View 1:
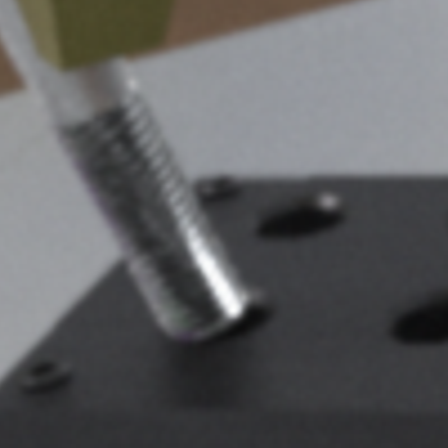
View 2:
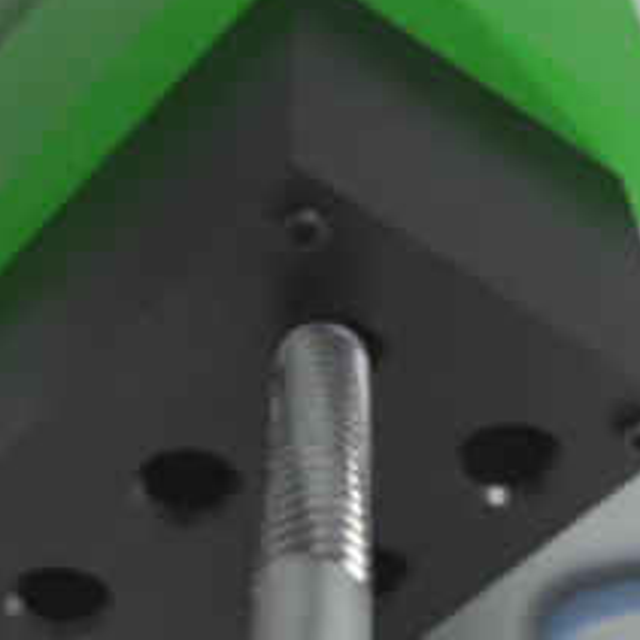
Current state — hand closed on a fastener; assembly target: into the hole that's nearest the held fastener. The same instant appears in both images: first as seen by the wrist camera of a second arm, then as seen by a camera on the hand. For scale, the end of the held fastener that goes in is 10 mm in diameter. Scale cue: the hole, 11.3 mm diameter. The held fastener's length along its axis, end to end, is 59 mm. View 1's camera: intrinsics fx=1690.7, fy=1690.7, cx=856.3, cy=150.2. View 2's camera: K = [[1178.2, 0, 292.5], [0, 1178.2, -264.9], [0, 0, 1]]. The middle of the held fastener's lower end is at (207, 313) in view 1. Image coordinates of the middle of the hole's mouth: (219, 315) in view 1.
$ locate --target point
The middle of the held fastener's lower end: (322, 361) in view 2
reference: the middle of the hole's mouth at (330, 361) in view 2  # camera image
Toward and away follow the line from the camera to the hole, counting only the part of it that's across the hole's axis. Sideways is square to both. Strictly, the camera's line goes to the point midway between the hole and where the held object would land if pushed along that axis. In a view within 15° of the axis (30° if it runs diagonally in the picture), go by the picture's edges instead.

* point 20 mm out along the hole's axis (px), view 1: (187, 161)
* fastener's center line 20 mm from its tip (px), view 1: (133, 177)
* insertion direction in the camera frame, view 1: [0.03, 0.91, 0.41]
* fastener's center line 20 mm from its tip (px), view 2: (316, 507)
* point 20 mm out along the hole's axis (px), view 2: (336, 546)
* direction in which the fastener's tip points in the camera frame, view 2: [0.06, -0.15, 0.99]
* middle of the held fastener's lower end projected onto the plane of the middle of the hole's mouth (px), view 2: (322, 351)
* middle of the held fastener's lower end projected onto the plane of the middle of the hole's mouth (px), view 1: (209, 322)

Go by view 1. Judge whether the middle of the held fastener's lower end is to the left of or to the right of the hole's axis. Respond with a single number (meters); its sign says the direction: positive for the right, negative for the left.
-0.0012

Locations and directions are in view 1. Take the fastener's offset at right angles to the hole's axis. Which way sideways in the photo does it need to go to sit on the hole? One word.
right

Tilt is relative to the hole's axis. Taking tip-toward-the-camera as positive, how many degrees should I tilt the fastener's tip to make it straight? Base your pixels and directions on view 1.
5.8 degrees

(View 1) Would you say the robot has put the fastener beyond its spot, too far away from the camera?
No

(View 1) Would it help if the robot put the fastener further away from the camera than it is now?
Yes

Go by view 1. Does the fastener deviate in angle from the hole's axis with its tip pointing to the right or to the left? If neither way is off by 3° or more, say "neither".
right

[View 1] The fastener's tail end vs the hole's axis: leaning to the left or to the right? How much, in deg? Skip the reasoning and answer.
13.0° left

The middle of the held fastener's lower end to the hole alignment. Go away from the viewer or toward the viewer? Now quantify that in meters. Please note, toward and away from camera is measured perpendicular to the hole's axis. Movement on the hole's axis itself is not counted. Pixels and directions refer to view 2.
0.0015 m away

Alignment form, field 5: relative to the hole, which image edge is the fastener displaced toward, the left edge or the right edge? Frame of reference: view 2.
Left edge

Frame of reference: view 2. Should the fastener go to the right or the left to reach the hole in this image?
The right
